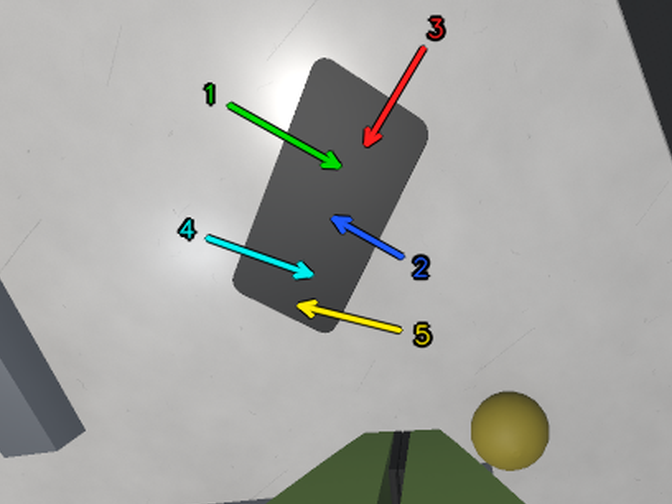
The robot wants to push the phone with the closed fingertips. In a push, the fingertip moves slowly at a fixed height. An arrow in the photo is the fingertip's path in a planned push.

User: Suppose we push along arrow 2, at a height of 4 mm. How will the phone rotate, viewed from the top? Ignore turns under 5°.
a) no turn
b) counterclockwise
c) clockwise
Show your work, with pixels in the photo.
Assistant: The push goes from [401, 256] to [334, 218].
In the photo, it goes mostly left.
The center of mass is at [326, 211].
The push's line passes through the center of mass.
Pushing left, through the center of mass, slides it with almost no turn.
Answer: a
